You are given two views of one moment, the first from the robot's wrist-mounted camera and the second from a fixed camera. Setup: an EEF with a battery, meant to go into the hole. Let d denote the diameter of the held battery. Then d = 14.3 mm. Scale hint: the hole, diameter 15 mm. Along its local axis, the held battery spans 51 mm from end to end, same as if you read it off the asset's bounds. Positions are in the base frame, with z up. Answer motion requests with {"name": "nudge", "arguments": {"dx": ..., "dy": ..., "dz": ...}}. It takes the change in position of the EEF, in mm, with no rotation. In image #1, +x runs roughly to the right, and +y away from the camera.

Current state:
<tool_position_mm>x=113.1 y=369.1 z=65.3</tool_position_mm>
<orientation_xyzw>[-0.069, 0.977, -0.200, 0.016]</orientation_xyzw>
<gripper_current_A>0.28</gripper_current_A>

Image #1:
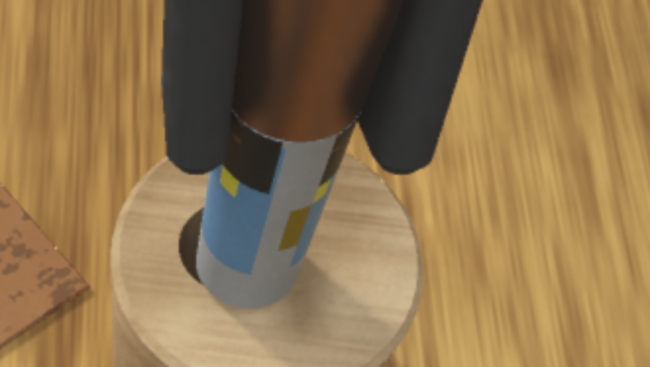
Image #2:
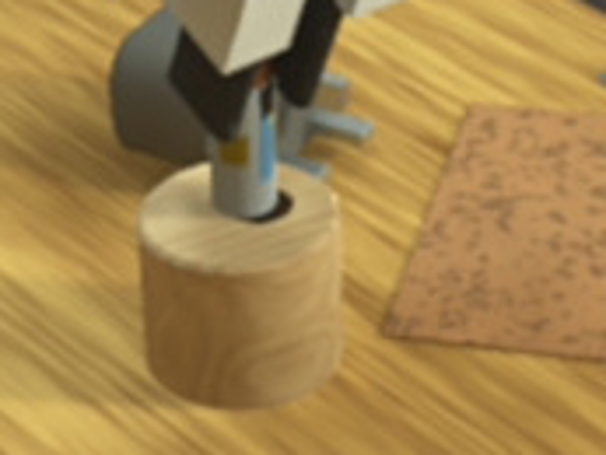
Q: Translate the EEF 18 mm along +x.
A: {"name": "nudge", "arguments": {"dx": 18.0, "dy": 0.0, "dz": 0.0}}
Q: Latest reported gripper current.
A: 0.28 A
